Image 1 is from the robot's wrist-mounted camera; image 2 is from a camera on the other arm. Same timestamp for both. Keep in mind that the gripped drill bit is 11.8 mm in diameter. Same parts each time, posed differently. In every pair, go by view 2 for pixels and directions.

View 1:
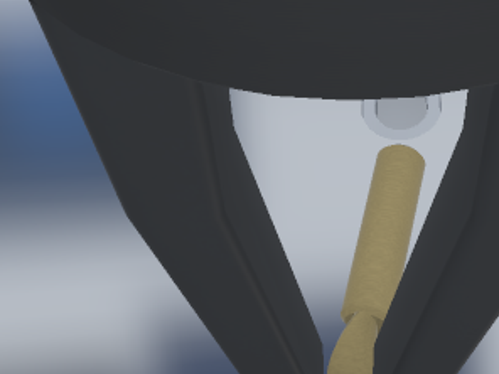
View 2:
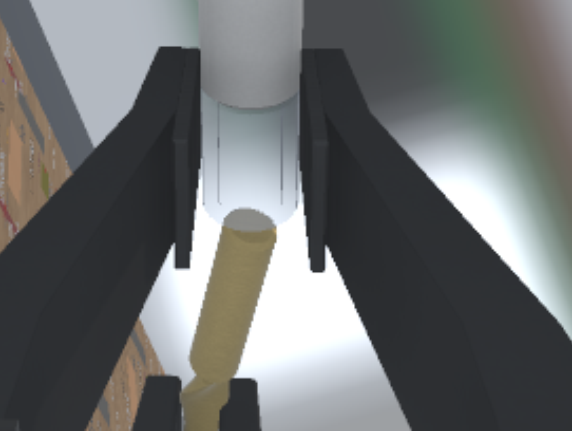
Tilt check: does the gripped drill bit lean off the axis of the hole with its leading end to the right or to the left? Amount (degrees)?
11° right

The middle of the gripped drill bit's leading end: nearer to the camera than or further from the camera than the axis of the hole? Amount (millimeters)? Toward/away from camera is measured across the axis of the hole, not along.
5 mm further

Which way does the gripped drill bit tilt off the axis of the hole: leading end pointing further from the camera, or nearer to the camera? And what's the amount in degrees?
7° nearer
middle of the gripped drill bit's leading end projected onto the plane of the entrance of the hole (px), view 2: [251, 183]
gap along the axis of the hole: 11 mm

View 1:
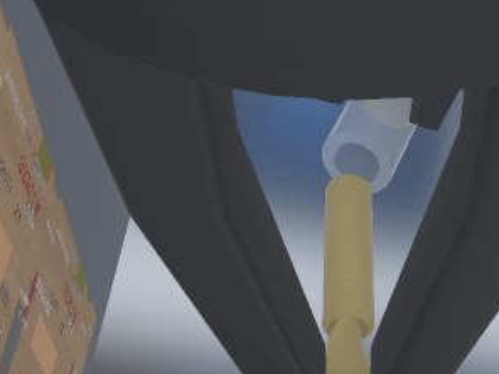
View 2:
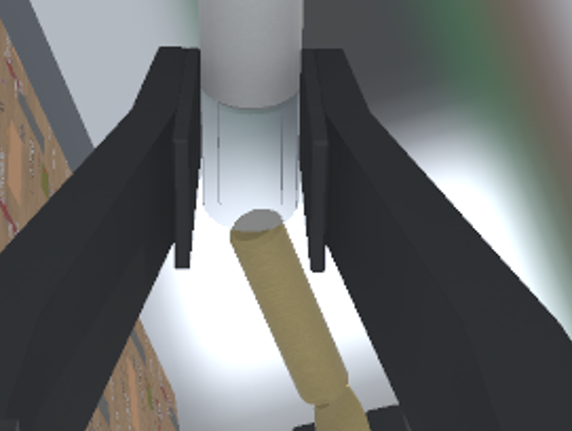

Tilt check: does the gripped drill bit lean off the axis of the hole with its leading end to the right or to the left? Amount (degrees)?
20° left

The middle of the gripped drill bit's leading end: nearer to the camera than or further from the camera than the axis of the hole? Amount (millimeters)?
2 mm further

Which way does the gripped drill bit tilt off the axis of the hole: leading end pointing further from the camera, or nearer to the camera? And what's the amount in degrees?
2° further
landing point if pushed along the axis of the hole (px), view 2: [253, 193]
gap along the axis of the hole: 8 mm

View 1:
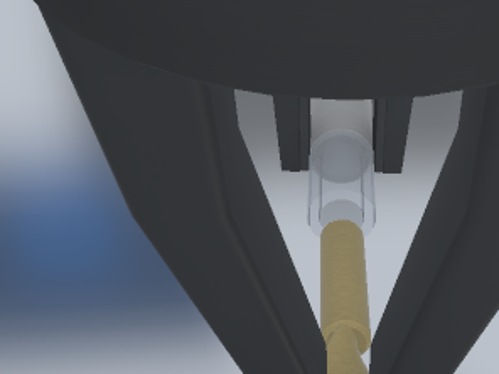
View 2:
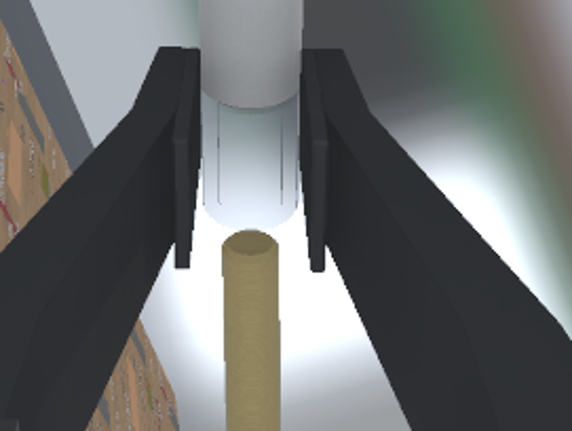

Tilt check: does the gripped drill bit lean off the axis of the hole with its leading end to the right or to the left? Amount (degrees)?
1° left

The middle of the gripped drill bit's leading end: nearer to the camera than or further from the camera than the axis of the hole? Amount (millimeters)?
1 mm nearer

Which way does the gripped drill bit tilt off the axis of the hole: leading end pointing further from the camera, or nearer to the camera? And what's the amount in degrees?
9° further
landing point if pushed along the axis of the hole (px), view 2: [250, 203]
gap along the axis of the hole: 10 mm

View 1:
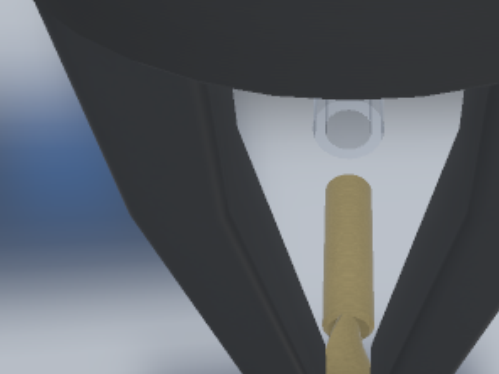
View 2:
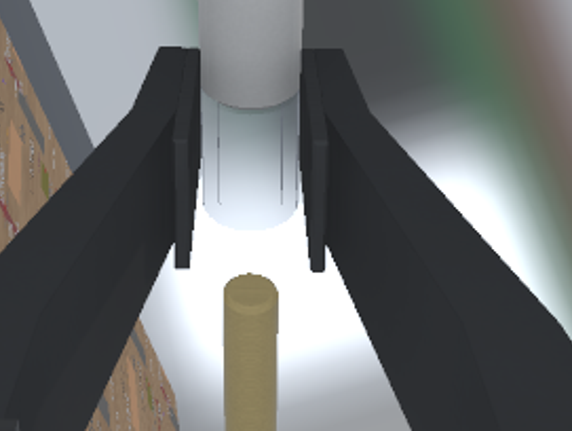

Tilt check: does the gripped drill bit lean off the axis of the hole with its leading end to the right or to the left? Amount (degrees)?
0°

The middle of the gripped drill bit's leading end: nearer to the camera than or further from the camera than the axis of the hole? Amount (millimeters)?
0 mm

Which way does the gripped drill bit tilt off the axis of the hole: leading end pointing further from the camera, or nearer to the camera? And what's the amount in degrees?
0°
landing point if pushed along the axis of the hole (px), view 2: [250, 199]
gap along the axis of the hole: 23 mm
